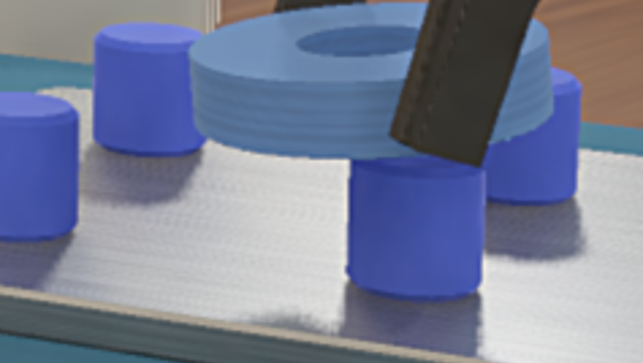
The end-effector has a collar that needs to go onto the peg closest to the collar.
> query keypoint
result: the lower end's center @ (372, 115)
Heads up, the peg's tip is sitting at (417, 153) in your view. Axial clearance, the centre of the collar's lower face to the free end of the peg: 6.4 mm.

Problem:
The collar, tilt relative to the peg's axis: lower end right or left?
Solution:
right
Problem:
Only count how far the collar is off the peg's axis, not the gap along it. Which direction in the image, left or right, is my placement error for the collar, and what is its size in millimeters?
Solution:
Left, 7 mm
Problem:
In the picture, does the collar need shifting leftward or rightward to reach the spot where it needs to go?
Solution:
It needs shifting rightward.
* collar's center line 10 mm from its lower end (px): (367, 52)
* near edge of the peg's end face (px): (417, 167)
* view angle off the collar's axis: 76 degrees
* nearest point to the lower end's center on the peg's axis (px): (418, 114)
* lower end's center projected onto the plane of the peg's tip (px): (371, 155)
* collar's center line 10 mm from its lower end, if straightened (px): (374, 52)
